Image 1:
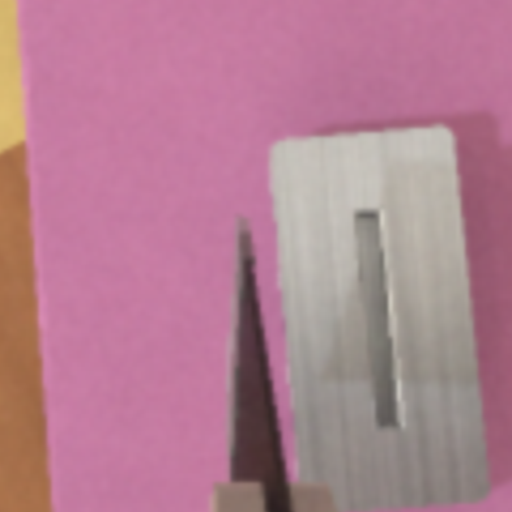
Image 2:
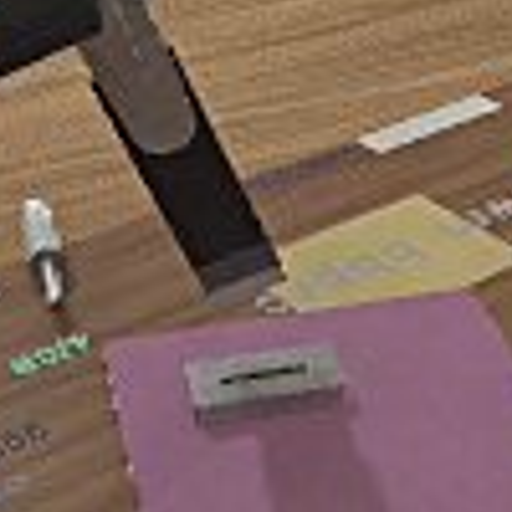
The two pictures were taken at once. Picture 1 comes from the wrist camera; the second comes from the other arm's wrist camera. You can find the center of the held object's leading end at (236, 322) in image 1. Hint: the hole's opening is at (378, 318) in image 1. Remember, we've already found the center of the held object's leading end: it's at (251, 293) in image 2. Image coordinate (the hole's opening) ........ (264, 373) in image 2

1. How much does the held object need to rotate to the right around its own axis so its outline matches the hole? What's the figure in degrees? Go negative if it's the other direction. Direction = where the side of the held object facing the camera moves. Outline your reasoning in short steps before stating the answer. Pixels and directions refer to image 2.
Across its tip, its midline runs from (214, 308) to (288, 278)
Matched to the hole, that would run from (215, 311) to (287, 275)
So it's rolled about 7° to the left
Answer: 7
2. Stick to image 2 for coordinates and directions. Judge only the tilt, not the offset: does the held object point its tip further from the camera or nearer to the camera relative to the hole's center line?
further
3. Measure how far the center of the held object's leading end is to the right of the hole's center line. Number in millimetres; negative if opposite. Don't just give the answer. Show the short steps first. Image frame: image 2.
Tip at (251, 293), hole at (264, 373)
Gap along the axis ≈ 11.3 mm
Pushed straight in, it lands at (253, 341)
Its miss has a component of 9.9 px to the left
Scale that way ≈ 5.17 px/mm
Offset = 9.9 / 5.17 = 1.9 mm
Answer: -1.9
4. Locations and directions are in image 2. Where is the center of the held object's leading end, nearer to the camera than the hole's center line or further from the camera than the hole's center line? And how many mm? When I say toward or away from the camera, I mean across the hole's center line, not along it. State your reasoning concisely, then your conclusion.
Tip at (251, 293), hole at (264, 373)
Gap along the axis ≈ 11.3 mm
Pushed straight in, it lands at (253, 341)
Its miss has a component of 32.0 px further from the camera
Scale that way ≈ 2.98 px/mm
Offset = 32.0 / 2.98 = 10.7 mm
Answer: further, 10.7 mm
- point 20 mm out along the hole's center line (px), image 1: (402, 307)
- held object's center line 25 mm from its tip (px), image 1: (253, 468)
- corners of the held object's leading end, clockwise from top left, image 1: (235, 216), (248, 216), (237, 424), (224, 424)
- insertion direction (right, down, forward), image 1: [0.04, 0.13, 0.99]
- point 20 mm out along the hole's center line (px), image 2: (261, 284)
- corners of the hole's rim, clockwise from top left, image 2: (221, 377), (305, 364), (307, 369), (223, 382)
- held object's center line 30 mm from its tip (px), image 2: (186, 171)
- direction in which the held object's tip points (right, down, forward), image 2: [0.38, 0.72, 0.58]
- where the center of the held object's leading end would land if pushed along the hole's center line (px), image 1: (236, 327)
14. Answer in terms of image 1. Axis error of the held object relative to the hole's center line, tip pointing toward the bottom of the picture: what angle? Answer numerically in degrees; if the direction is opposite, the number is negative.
-21
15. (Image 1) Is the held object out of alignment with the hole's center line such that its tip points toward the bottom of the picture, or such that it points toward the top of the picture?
up
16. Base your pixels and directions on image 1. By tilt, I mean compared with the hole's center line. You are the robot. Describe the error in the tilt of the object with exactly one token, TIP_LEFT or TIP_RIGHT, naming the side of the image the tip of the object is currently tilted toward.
TIP_LEFT
